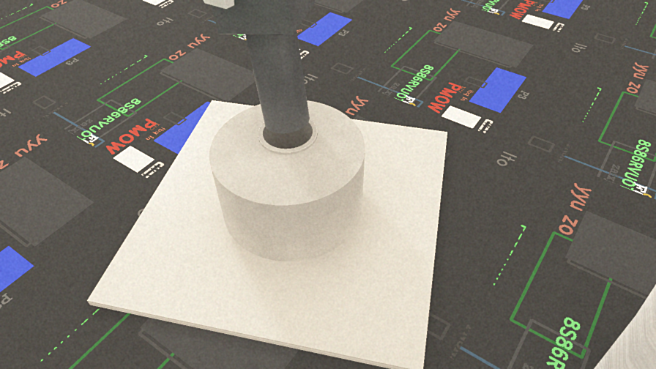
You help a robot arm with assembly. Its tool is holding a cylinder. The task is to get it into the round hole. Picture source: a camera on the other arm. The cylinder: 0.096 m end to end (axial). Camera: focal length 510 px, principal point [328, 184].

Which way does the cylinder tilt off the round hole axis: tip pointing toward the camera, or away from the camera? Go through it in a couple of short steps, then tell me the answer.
Tip at [287, 120]
50 mm back along its center line: [272, 37]
If it were straight, that would be at [280, 41]
The difference has a component of 5.9 px away from the camera
At about 1.05 px/mm, that's 5.9 / 1.05 = 5.6 mm
Its back end leans asin(5.6 / 50) = 6° that way, so its tip points toward the camera
Answer: Toward

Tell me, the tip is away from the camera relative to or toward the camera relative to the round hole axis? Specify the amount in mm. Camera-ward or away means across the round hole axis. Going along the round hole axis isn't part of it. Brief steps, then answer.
Tip at [287, 120], round hole at [287, 131]
Gap along the axis ≈ 3.6 mm
Pushed straight in, it lands at [287, 125]
Its miss has a component of 6.6 px away from the camera
Scale that way ≈ 1.14 px/mm
Offset = 6.6 / 1.14 = 5.8 mm
Answer: 5.8 mm away
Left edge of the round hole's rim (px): [262, 133]
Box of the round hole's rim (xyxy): [262, 116, 312, 148]
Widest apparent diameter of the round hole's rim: 50 px
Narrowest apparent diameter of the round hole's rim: 32 px
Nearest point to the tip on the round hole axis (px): [287, 126]
